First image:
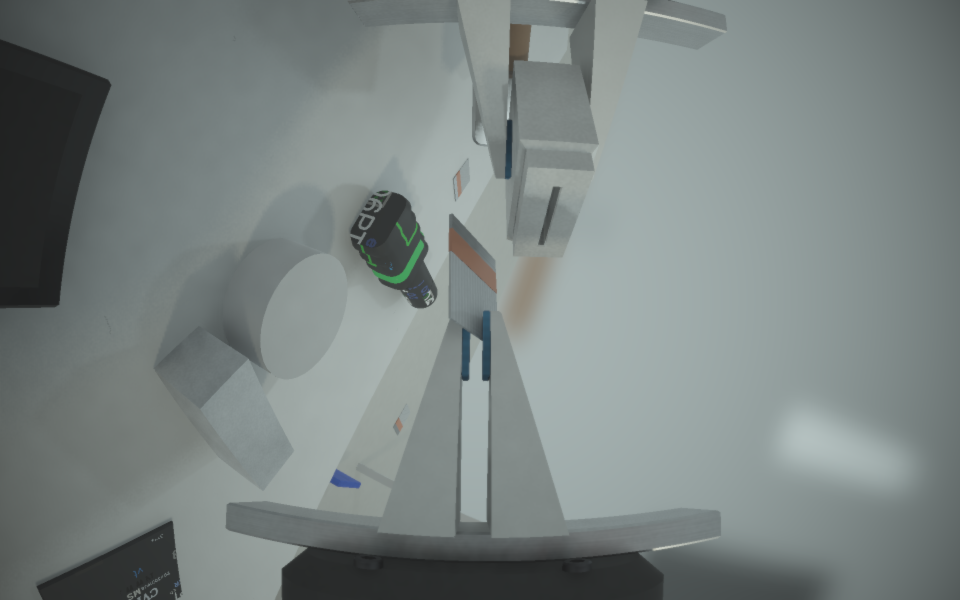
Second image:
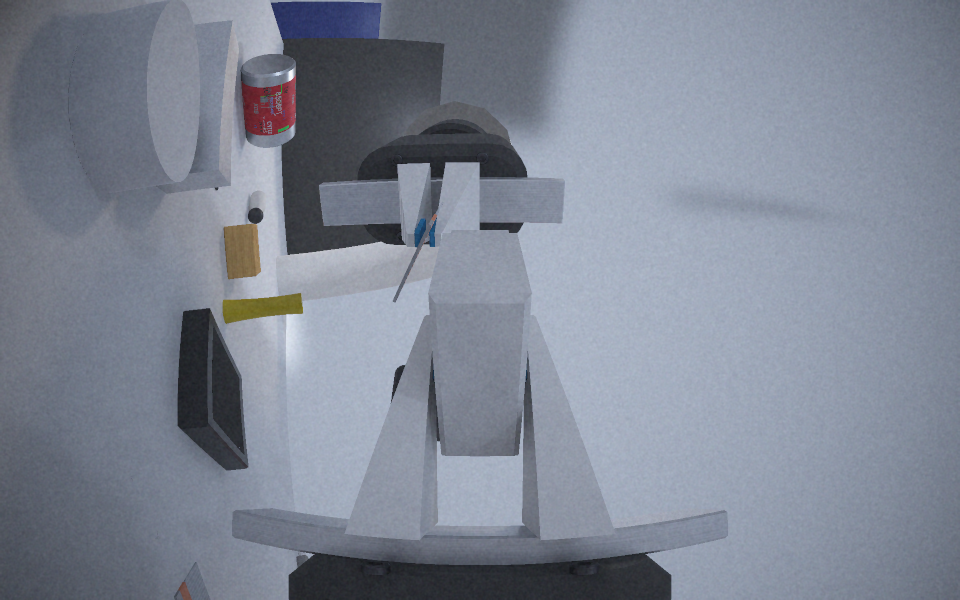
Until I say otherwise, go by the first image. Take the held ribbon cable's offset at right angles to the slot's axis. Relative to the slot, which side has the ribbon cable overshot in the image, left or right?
Left
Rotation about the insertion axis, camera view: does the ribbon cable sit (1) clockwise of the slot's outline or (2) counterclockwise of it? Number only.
2
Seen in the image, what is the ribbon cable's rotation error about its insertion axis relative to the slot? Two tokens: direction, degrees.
anticlockwise 27
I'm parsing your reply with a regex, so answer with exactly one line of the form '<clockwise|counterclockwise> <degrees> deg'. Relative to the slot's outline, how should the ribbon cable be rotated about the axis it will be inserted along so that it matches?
clockwise 27 deg
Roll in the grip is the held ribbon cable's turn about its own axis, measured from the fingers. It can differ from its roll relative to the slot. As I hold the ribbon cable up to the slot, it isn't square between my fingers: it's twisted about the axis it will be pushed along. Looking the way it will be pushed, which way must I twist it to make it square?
Clockwise
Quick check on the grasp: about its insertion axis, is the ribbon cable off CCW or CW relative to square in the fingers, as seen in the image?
CCW
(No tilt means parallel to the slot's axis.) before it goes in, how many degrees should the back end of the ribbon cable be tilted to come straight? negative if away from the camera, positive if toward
-3°
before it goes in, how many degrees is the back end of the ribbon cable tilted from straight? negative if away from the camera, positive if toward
+3°
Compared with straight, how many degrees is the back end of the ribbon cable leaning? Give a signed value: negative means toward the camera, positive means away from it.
-3°
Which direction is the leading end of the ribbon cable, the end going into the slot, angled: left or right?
left
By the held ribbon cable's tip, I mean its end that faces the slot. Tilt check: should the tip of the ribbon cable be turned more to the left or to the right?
right
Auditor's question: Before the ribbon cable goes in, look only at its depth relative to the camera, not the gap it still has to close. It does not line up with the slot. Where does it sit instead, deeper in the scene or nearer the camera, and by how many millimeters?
Deeper in the scene, 7 mm
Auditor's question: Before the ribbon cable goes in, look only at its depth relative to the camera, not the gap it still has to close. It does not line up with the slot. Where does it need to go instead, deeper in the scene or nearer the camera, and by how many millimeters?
Nearer the camera, 7 mm
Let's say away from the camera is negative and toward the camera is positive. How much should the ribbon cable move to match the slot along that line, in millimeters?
+7 mm
